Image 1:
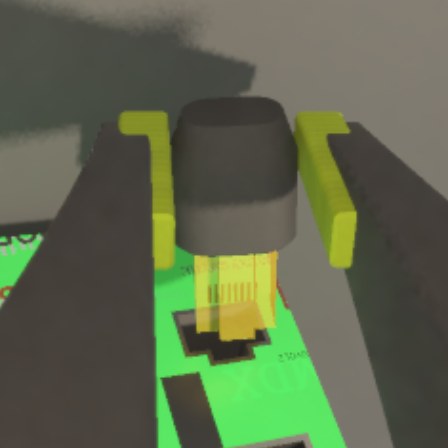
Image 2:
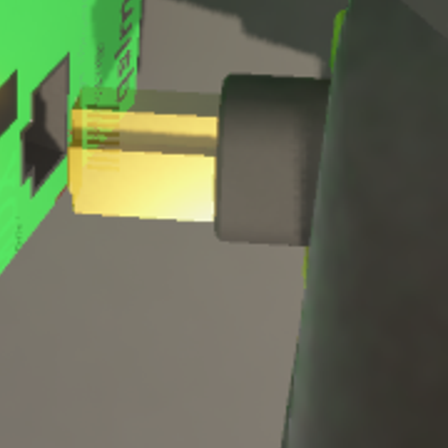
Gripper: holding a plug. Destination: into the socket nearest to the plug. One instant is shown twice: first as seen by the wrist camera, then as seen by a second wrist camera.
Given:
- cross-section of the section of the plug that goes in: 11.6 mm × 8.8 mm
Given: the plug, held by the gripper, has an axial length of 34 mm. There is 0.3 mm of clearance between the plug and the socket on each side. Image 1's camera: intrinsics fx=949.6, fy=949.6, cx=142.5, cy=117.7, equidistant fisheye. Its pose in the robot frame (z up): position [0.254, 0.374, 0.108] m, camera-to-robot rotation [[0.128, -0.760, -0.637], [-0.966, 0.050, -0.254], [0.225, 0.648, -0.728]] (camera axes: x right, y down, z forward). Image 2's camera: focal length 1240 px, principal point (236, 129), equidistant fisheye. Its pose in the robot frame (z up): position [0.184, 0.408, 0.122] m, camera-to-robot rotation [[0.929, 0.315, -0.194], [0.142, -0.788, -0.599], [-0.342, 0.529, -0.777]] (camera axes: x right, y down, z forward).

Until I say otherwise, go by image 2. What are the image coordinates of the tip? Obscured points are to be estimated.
(76, 149)
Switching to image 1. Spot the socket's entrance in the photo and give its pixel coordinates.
(221, 328)
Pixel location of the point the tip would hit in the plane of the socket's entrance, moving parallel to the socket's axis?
(230, 331)
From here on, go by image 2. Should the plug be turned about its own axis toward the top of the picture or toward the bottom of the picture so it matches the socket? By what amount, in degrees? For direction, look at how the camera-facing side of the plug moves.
Down, 13.0°
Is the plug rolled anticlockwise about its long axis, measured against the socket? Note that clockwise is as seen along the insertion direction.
No
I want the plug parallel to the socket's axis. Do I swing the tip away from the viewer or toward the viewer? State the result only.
Away
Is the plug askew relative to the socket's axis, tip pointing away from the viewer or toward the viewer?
Toward
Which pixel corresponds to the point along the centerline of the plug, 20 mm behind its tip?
(268, 160)
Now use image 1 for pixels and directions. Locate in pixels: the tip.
(234, 317)
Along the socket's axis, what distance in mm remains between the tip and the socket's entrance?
3.6 mm
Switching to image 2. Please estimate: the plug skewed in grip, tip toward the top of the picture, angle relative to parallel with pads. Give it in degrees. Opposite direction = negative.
-3.2
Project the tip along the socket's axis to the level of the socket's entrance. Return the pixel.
(45, 139)
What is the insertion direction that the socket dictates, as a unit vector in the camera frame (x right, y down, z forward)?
[-0.93, -0.28, 0.22]
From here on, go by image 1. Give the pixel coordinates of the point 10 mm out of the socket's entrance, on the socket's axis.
(231, 287)
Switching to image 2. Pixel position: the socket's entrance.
(49, 125)
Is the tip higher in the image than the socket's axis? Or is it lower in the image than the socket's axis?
Lower
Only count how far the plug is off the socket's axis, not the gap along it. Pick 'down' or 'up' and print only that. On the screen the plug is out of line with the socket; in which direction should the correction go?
up
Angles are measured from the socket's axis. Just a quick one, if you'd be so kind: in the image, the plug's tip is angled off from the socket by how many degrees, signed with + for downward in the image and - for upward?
+13.7°
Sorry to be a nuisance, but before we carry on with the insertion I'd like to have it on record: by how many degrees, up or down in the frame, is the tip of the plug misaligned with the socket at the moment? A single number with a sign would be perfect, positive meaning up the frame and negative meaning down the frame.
-13.7°
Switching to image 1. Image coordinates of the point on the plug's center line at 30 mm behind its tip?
(232, 140)
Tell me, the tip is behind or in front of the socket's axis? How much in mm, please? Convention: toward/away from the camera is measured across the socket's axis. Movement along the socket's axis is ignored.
In front, 0.3 mm
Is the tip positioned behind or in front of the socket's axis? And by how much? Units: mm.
In front, 0.3 mm
